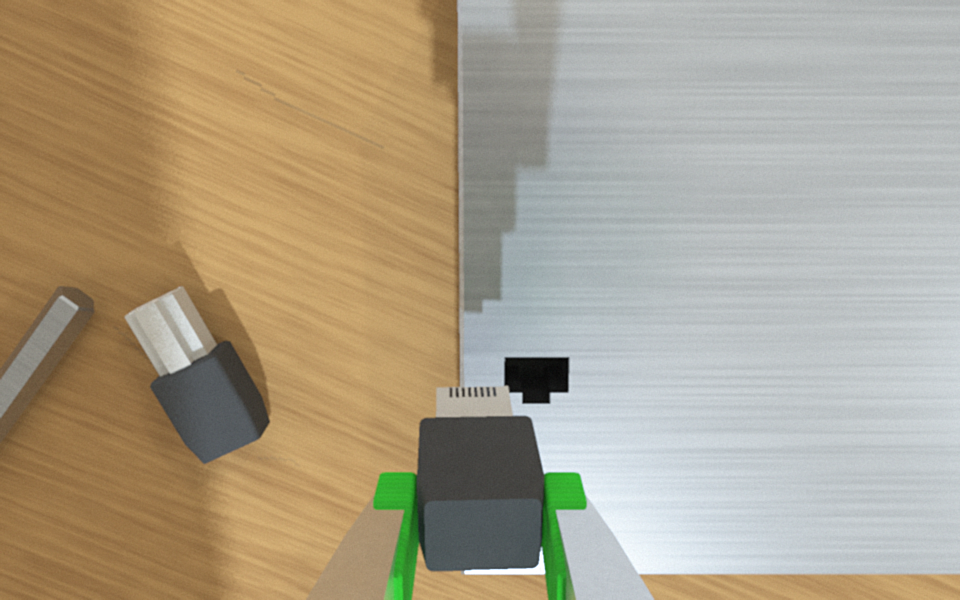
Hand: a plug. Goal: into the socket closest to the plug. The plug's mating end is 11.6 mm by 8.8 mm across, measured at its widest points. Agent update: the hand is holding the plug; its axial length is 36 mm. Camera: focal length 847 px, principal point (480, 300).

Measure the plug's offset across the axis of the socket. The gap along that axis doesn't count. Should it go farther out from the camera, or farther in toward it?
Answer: Farther out from the camera, 1.6 mm.

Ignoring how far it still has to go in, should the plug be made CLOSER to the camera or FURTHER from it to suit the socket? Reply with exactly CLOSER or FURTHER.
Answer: FURTHER

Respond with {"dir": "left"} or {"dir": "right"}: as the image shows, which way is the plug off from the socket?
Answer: {"dir": "left"}

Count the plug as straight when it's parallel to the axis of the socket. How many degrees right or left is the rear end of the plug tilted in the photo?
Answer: 2.1° right.

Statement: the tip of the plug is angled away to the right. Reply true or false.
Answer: false

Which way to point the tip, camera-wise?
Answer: Away from the camera.

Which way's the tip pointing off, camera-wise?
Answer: Toward the camera.

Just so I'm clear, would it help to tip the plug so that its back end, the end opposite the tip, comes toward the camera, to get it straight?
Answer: Yes
